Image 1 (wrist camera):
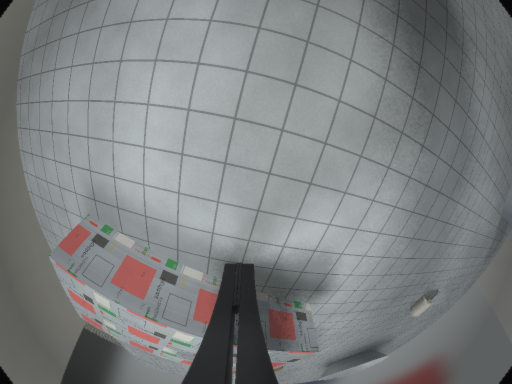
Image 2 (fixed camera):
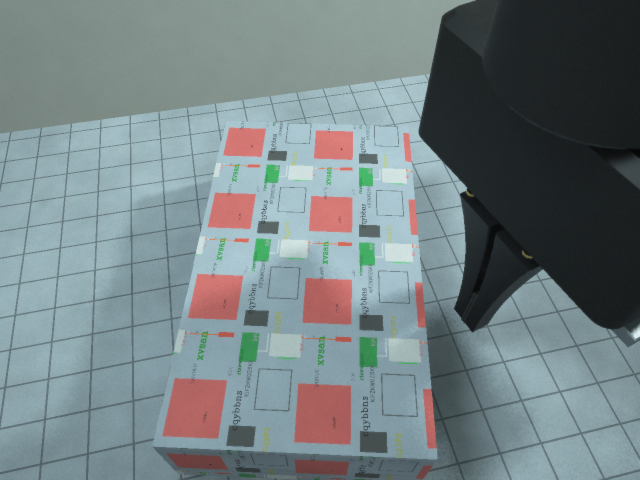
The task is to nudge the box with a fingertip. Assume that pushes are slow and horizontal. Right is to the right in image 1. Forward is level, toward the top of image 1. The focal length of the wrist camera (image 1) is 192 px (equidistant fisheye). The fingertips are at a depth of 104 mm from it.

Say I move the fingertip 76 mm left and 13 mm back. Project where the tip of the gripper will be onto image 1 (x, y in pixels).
(135, 270)

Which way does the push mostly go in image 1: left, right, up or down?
left

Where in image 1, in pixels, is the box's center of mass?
(179, 325)

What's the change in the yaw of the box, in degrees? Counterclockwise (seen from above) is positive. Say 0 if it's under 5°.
15

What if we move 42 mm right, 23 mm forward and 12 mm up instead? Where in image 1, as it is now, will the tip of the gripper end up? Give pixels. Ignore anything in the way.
(325, 252)

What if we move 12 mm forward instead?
(238, 254)

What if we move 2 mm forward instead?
(239, 265)

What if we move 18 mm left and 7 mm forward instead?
(208, 259)
